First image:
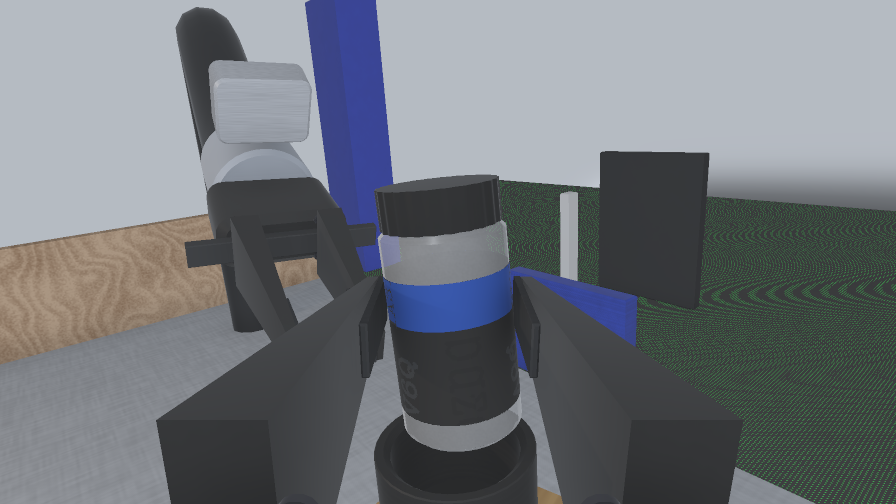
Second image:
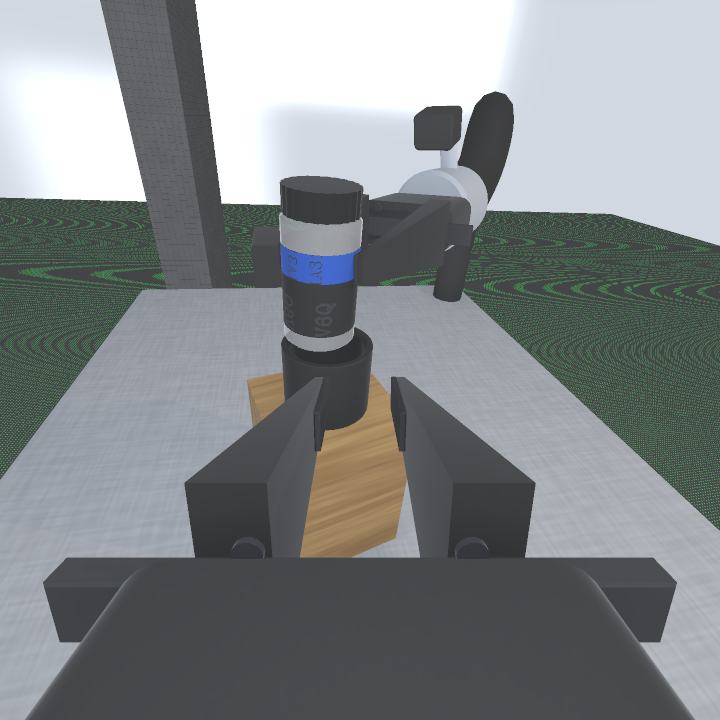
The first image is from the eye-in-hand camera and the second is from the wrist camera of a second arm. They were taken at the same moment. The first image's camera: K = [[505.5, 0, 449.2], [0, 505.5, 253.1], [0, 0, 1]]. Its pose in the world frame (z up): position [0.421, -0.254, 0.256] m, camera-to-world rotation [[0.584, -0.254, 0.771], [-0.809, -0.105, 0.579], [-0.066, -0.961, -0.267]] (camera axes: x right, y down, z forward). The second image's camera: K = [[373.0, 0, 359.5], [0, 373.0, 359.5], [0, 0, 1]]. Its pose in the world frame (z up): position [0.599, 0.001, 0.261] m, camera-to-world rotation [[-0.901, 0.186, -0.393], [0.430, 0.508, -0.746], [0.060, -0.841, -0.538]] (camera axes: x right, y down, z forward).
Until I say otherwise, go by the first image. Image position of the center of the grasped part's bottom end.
[463, 419]
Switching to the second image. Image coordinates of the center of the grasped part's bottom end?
[319, 334]
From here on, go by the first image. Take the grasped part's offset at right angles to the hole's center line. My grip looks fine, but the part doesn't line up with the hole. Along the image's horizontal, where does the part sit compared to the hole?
To the right of it.
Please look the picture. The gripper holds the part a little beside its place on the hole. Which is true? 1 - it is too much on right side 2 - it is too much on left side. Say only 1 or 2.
1
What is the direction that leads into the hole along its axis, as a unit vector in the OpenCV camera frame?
[0.07, 0.96, 0.27]
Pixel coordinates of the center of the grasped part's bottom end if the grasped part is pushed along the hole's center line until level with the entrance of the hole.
[464, 434]
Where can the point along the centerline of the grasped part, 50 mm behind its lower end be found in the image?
[446, 270]
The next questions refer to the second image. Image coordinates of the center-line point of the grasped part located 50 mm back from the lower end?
[321, 244]
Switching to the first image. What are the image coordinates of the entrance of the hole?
[454, 442]
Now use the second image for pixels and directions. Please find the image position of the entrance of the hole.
[327, 342]
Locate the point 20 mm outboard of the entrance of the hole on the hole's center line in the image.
[328, 309]
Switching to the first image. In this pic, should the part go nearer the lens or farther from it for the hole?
Nearer
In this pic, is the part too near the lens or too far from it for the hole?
Too far
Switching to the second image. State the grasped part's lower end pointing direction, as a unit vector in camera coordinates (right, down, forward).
[-0.08, 0.81, 0.58]
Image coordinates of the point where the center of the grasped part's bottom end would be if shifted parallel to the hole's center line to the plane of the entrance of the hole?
[319, 343]
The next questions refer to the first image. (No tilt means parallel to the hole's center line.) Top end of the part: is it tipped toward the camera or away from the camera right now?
away
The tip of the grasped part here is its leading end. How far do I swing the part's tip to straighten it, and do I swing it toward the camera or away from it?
2°, away from the camera
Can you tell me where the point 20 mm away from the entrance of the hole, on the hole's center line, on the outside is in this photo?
[450, 386]
